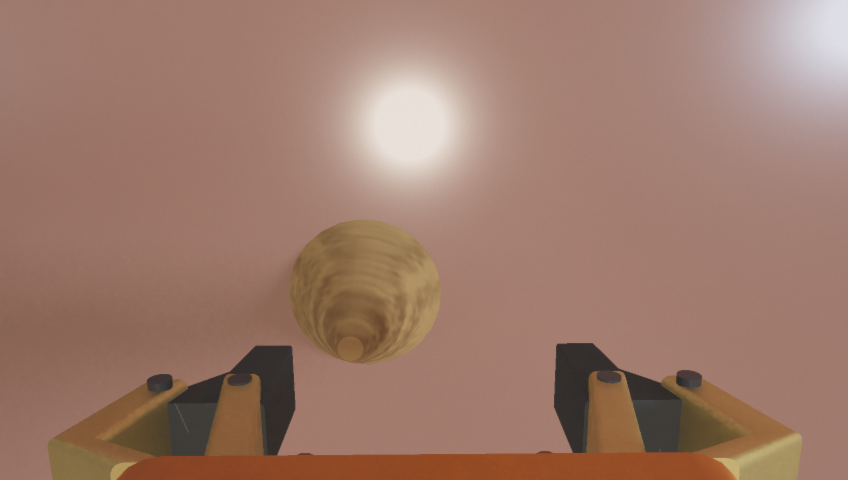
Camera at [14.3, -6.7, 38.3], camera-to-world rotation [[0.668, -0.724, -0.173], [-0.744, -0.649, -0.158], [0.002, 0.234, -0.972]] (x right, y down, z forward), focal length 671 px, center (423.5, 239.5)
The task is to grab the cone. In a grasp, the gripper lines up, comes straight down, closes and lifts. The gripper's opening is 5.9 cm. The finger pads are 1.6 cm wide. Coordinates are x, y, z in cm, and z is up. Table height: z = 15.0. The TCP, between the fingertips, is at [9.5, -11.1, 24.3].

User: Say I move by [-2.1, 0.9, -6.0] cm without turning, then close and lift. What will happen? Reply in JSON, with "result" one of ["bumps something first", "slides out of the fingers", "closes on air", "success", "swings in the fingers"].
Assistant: {"result": "success"}
